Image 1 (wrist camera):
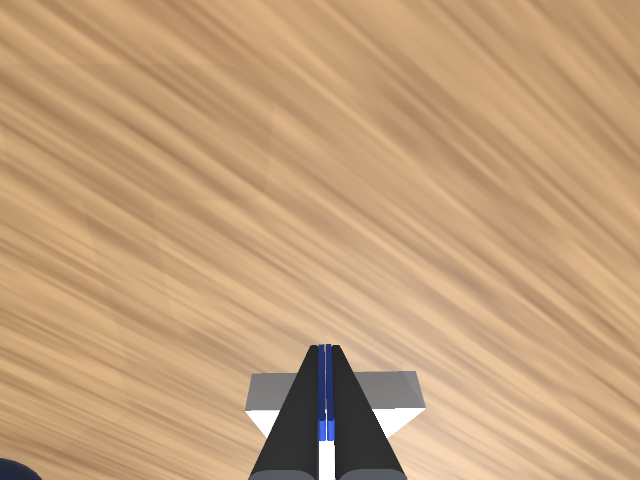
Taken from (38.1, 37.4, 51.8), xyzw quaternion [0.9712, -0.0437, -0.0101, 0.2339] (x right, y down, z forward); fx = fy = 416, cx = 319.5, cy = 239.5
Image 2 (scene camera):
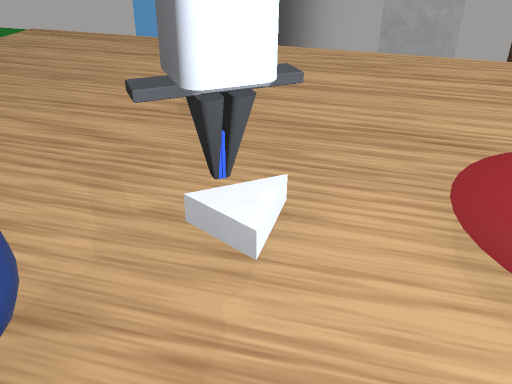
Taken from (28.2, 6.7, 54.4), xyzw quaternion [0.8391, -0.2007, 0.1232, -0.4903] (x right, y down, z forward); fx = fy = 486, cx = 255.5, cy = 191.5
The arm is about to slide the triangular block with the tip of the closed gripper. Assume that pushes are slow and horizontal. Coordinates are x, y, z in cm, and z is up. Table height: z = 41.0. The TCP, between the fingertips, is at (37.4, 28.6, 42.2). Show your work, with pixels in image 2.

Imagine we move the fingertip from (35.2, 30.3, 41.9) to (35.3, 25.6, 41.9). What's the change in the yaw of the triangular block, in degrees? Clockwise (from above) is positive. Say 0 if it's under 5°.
Center of mass: (243, 211)
Path: (170, 175) to (203, 215)
Looking along the push, its line passes 1.9 cm right of the center of mass.
Pushing on the right turns it counterclockwise.
Answer: -29
